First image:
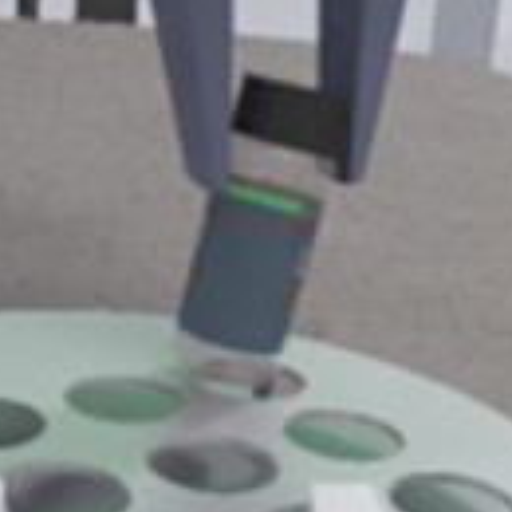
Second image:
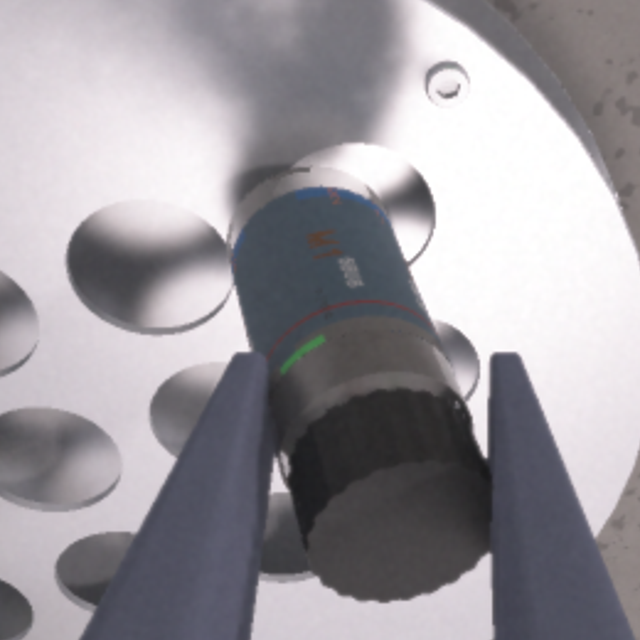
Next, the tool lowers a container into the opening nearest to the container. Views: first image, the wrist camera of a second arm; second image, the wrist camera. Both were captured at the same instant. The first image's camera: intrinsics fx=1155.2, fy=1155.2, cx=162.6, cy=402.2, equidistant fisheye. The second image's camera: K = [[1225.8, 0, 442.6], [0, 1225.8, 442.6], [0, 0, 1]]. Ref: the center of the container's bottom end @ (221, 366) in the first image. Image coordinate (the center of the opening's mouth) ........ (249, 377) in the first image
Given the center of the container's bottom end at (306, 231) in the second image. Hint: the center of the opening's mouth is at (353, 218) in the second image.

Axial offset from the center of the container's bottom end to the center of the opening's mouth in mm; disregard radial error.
2.9 mm
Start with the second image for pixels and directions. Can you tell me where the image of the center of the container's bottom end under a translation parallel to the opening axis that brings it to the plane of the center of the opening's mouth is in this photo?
(305, 220)
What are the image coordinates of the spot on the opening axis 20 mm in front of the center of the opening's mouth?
(359, 300)
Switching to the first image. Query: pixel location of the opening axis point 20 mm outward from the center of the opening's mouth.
(260, 289)
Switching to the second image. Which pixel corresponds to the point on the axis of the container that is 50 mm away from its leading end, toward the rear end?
(383, 465)
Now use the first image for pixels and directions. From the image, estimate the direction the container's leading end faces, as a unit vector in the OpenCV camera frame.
[-0.24, 0.91, 0.33]
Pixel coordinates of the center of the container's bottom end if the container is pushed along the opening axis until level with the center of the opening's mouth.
(219, 379)
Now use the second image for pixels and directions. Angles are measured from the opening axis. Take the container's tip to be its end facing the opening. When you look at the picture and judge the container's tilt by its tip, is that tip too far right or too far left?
The tip is too far left.
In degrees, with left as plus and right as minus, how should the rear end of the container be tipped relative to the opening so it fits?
+10°
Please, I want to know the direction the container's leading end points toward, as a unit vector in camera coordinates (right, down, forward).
[-0.26, -0.66, 0.70]
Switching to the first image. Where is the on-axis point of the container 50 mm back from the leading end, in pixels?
(282, 139)
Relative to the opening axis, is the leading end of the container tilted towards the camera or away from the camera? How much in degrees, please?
towards, 4°
